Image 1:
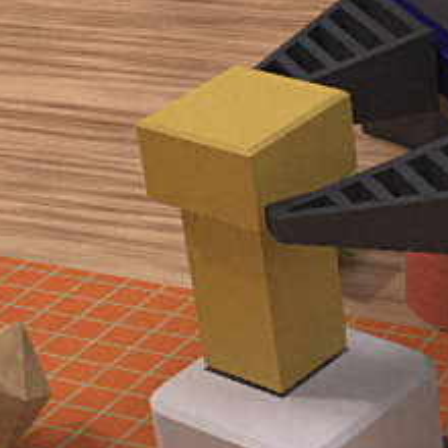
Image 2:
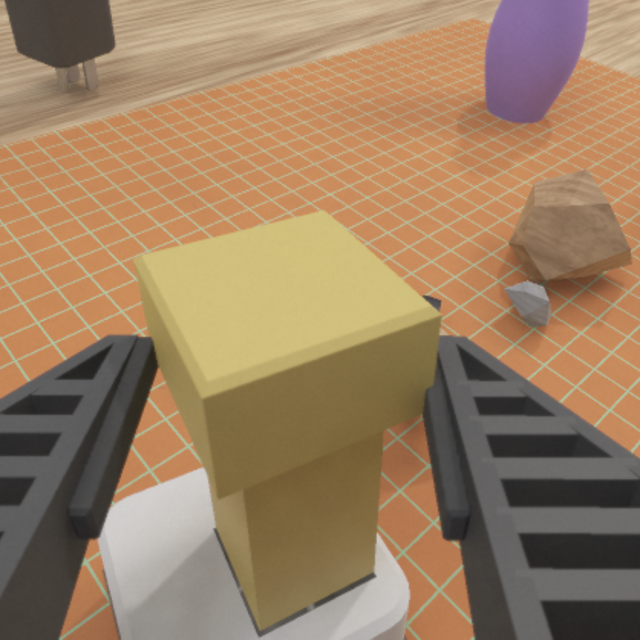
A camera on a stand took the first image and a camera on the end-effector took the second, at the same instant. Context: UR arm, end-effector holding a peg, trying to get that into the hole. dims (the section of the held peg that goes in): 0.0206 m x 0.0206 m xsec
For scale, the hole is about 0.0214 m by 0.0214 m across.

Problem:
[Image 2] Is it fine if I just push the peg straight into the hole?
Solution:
Yes. It's lined up and straight, so guide it straight in.
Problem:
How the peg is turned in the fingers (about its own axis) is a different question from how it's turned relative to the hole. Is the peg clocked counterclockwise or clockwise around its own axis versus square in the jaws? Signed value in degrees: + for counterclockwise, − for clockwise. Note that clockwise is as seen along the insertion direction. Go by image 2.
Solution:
28
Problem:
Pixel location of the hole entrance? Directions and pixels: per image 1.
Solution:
(276, 358)
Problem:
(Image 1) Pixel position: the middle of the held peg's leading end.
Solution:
(276, 356)
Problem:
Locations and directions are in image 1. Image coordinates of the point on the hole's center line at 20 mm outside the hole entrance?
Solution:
(264, 273)
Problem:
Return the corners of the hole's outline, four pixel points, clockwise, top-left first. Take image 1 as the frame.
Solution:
(203, 369), (271, 321), (350, 348), (282, 398)
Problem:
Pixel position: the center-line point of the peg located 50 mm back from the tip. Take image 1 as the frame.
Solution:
(245, 136)
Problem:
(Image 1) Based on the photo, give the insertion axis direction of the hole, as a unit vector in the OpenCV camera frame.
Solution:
[0.17, 0.86, 0.49]
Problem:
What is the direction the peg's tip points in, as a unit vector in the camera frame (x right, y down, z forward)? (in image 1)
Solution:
[0.16, 0.85, 0.49]
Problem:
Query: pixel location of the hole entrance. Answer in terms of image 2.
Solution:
(292, 551)
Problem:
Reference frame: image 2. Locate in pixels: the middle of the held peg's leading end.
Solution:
(292, 549)
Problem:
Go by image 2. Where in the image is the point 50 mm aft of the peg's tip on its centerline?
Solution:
(279, 321)
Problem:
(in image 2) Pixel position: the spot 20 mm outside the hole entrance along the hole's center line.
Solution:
(289, 476)
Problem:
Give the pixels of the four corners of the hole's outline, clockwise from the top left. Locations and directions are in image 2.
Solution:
(212, 528), (318, 483), (376, 576), (258, 638)
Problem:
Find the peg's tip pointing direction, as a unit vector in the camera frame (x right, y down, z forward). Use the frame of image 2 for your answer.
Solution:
[0.00, 0.83, 0.55]
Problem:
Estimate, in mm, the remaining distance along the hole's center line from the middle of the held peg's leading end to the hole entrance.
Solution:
0.6 mm
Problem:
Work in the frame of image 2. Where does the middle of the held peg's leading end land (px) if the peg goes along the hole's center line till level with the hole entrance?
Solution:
(292, 551)
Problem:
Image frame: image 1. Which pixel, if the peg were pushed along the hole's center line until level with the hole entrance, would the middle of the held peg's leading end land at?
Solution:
(276, 358)
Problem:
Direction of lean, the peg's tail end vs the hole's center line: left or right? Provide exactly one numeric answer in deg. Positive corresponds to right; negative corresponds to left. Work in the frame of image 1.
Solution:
0
